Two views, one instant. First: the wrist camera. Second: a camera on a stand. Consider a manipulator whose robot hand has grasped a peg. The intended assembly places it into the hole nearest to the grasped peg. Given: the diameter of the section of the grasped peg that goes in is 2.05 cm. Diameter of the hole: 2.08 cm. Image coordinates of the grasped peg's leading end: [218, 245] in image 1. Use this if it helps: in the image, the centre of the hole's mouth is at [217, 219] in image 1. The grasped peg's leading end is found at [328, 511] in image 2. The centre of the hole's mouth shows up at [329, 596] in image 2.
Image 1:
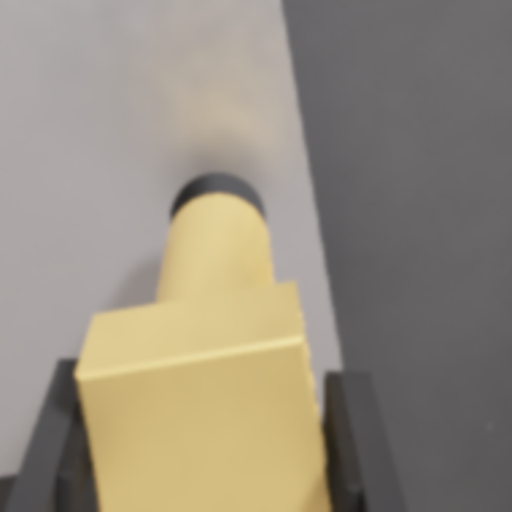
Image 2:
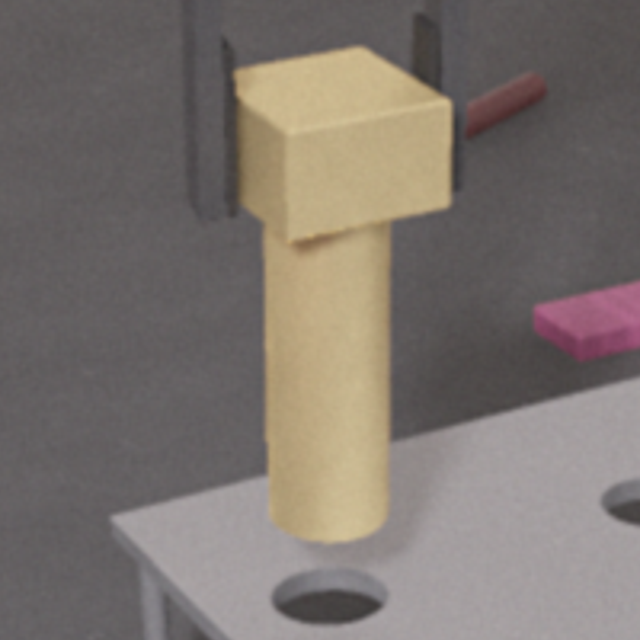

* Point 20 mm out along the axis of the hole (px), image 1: [218, 259]
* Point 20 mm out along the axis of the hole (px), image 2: [325, 494]
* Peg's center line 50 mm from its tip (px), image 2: [327, 246]
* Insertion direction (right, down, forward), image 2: [0.04, 0.92, 0.39]
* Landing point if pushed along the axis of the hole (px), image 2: [332, 600]
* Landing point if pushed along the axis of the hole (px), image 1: [217, 212]
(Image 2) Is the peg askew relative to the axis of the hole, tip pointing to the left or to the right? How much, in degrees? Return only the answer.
Left, 1.8°
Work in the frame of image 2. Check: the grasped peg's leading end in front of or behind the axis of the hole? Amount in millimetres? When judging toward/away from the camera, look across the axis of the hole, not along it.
In front, 1.5 mm
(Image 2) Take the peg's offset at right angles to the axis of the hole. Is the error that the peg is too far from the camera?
No
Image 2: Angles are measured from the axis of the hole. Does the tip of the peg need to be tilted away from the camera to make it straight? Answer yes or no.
no
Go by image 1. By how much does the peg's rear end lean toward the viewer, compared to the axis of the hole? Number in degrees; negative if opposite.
2.9
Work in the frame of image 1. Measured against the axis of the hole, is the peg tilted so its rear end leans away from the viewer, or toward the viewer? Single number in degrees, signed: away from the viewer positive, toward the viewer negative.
-2.9
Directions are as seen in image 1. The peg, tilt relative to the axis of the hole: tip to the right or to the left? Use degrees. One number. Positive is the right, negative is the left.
1.0
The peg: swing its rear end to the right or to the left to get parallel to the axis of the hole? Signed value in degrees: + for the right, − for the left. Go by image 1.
1.0
